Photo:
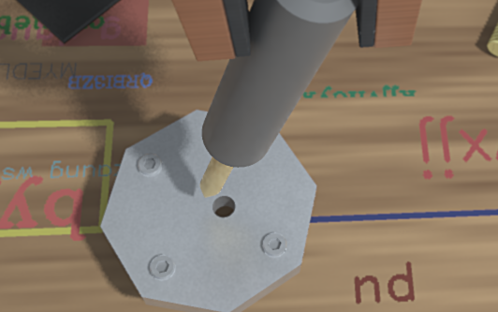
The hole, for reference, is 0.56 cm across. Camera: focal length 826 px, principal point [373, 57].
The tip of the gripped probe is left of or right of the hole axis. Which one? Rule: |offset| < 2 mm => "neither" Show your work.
Leading end at [205, 196], hole at [223, 206]
Gap along the axis ≈ 8.2 mm
Pushed straight in, it lands at [207, 207]
Its miss has a component of 16.5 px left
Scale that way ≈ 4.16 px/mm
Offset = 16.5 / 4.16 = 4.0 mm
Answer: left
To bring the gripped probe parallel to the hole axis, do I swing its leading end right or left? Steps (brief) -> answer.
Leading end at [205, 196]
50 mm back along its center line: [249, 108]
If it were straight, that would be at [190, 104]
The difference has a component of 58.0 px right
At about 5.48 px/mm, that's 58.0 / 5.48 = 10.6 mm
Its back end leans asin(10.6 / 50) = 12° that way, so its leading end points left
Answer: right
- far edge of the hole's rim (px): [222, 195]
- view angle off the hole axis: 19 deg
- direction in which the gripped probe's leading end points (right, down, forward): [-0.33, 0.46, 0.82]
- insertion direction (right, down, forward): [-0.12, 0.48, 0.87]
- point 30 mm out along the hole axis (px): [219, 161]
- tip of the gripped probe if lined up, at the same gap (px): [222, 195]
